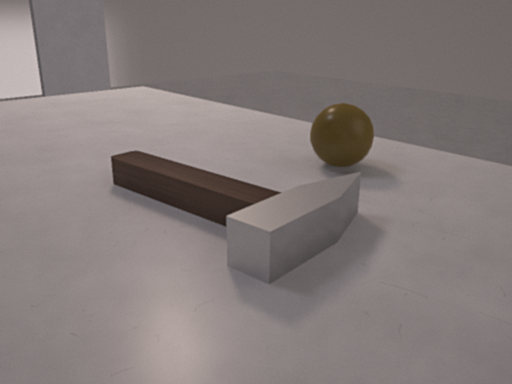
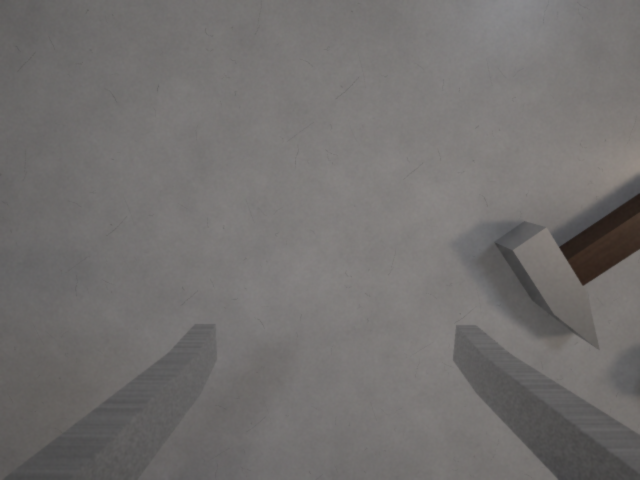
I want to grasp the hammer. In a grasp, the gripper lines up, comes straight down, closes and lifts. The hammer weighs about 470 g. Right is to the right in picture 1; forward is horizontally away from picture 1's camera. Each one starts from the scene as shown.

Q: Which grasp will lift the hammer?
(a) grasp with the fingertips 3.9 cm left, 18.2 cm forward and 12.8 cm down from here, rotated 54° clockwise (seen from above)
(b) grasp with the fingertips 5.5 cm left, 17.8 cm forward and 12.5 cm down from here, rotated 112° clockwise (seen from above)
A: (a)

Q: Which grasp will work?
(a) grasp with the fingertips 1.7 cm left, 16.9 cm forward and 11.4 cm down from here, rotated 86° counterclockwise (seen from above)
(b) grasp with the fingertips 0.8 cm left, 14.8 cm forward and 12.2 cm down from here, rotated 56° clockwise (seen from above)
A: (a)

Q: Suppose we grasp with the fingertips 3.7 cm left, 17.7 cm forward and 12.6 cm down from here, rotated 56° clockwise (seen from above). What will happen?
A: It's held firmly, and lifts cleanly.
